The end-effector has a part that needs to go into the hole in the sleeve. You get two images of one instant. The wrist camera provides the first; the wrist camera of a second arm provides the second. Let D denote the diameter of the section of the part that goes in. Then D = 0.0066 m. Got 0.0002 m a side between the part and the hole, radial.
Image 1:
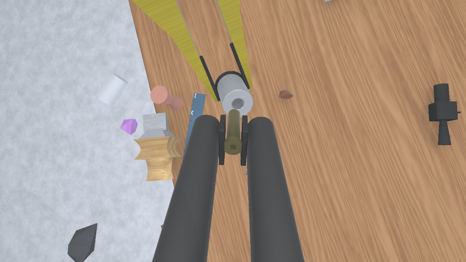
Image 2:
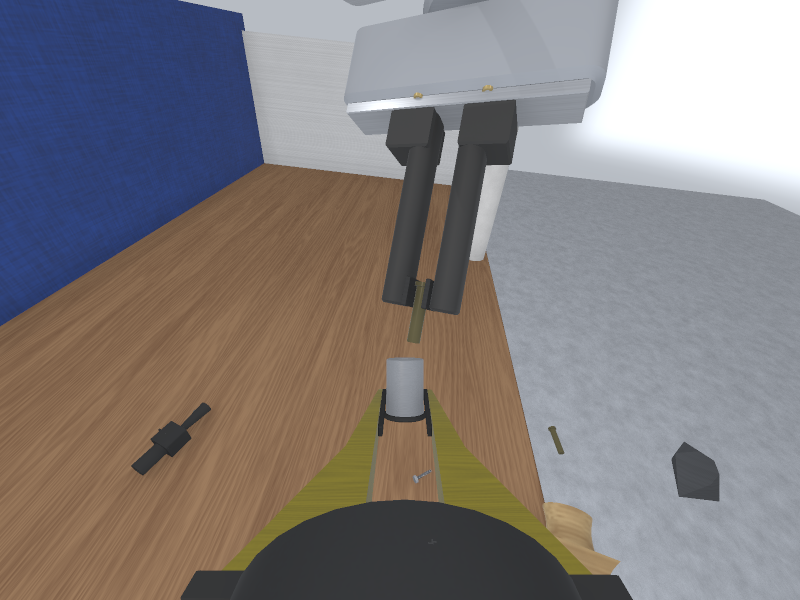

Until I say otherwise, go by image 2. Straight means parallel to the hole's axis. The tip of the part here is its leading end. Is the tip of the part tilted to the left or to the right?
The tip is tilted to the left.
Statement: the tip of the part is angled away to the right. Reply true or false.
false
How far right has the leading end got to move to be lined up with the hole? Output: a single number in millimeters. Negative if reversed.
-4.1
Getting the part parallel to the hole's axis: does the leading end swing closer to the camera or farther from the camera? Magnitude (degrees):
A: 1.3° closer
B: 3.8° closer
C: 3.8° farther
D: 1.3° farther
B
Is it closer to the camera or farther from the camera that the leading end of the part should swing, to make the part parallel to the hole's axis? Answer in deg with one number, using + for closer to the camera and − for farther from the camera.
3.8
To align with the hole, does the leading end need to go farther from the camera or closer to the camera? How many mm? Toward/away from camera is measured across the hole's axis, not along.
closer, 0.5 mm
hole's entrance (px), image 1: [238, 104]
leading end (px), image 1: [234, 114]
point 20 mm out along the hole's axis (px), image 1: [245, 122]
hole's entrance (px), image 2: [404, 358]
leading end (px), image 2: [413, 342]
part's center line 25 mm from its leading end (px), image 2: [422, 292]
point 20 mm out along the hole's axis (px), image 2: [404, 317]
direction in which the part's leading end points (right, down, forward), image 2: [-0.18, 0.98, -0.03]
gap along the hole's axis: 8.0 mm
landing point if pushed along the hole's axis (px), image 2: [413, 358]
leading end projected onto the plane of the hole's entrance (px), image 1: [231, 107]
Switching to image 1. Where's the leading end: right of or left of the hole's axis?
left
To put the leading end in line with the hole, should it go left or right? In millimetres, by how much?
right, 4.1 mm
